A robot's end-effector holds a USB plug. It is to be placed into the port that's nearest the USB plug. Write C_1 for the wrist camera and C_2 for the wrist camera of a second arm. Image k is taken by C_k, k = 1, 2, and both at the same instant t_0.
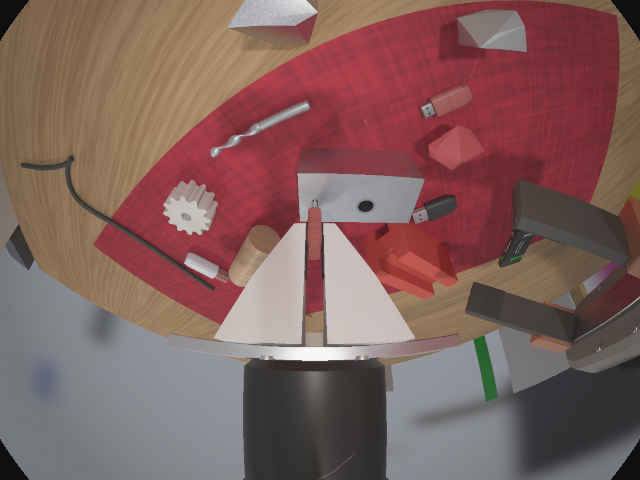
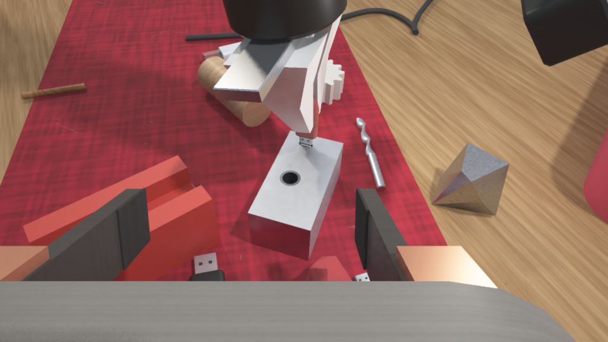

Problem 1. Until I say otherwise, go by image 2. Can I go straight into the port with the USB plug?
Yes. It's lined up and straight, so slide it straight in.
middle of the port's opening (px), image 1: [314, 205]
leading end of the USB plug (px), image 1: [314, 207]
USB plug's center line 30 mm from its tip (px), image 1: [314, 248]
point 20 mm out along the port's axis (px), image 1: [314, 230]
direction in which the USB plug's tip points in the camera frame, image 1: [-0.01, -0.76, 0.65]
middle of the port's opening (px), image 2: [305, 144]
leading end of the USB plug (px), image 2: [305, 142]
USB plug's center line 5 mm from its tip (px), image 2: [306, 136]
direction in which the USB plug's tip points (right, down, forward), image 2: [-0.02, 0.69, 0.73]
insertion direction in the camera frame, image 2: [-0.02, 0.69, 0.73]
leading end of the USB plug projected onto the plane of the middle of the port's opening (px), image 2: [305, 144]
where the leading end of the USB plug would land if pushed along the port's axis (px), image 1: [314, 205]
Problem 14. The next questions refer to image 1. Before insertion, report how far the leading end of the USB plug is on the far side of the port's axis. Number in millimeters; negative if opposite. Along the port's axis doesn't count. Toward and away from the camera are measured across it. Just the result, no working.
0.0
